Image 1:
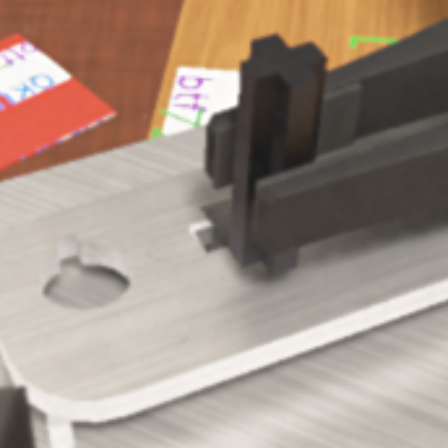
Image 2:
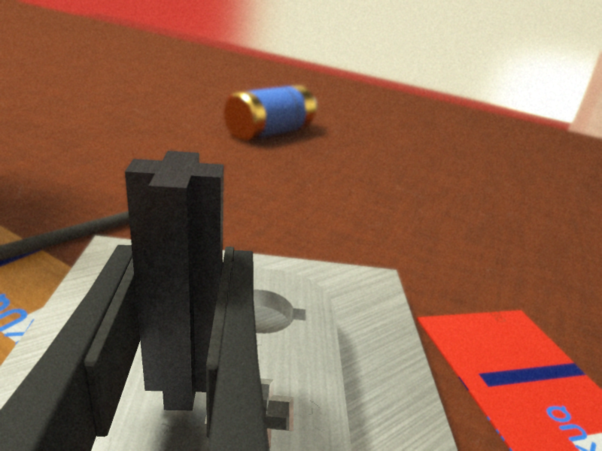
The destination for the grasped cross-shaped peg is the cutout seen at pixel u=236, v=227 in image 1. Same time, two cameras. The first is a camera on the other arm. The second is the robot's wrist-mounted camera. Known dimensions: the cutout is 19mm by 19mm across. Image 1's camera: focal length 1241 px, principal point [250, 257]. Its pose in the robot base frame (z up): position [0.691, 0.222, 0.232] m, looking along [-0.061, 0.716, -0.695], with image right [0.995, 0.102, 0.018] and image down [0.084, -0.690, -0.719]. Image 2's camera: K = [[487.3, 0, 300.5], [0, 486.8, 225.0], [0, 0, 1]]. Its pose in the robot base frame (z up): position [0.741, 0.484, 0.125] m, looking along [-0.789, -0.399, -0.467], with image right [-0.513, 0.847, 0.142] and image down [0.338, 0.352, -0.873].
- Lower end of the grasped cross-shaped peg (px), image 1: [267, 248]
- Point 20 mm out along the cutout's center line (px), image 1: [236, 163]
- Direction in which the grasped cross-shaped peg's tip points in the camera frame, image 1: [-0.05, 0.69, 0.73]
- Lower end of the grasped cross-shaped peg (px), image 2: [184, 381]
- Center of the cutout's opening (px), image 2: [251, 409]
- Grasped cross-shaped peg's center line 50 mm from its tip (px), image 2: [176, 186]
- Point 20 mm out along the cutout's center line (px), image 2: [259, 347]
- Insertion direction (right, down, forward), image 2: [-0.14, 0.87, 0.47]
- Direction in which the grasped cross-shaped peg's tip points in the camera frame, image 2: [-0.09, 0.87, 0.48]
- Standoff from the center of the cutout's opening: 7.4 mm
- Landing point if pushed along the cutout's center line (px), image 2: [183, 403]
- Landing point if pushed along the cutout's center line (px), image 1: [266, 271]
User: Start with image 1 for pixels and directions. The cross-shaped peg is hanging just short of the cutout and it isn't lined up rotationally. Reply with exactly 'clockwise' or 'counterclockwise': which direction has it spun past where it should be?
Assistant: counterclockwise
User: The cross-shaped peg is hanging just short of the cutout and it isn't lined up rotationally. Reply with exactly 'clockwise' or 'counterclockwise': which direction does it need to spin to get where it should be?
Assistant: clockwise
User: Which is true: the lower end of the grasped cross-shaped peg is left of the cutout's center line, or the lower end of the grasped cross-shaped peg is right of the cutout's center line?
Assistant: Right
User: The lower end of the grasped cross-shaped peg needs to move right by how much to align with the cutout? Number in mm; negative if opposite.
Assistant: -7.4
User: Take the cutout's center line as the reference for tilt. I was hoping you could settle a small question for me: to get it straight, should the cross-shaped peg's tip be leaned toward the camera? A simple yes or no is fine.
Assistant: Yes
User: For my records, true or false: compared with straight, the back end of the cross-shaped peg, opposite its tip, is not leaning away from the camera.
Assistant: True
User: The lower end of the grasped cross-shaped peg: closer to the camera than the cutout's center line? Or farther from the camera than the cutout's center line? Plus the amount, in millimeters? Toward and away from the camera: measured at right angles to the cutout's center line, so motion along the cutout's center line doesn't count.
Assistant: Closer, 14.6 mm
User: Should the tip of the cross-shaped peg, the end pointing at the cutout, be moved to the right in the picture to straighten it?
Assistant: Yes
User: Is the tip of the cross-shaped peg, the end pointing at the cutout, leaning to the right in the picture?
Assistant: No
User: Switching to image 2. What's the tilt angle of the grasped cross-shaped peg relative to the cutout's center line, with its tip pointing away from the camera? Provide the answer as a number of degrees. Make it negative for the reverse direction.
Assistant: 0
